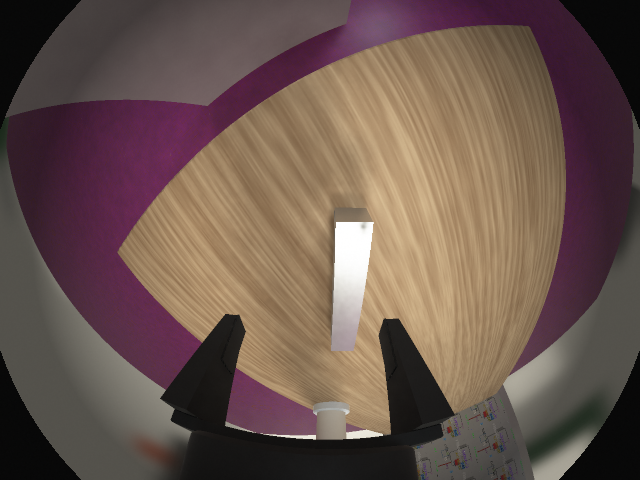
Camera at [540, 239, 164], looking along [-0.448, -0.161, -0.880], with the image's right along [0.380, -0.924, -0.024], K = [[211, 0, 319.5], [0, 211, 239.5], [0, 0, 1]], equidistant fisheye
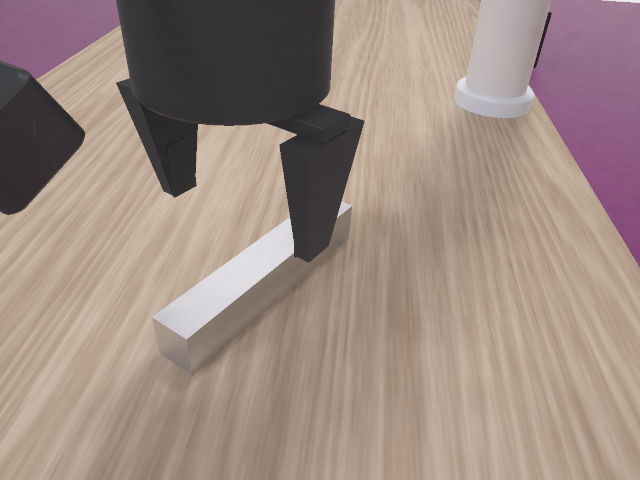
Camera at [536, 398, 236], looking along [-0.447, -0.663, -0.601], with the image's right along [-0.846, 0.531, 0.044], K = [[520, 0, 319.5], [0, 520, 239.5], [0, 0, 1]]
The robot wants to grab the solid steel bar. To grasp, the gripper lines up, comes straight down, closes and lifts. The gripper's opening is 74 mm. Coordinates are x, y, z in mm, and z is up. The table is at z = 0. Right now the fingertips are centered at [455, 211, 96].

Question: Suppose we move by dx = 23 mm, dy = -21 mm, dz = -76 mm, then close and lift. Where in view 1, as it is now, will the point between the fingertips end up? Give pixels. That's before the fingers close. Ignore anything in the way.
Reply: [352, 237]

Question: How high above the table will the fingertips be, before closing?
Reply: 20 mm

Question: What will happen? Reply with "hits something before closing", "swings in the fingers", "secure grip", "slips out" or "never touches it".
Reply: swings in the fingers

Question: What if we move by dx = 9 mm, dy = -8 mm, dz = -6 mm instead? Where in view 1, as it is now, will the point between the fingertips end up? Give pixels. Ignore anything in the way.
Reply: [332, 314]

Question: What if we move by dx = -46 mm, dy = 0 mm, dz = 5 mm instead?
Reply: [285, 369]
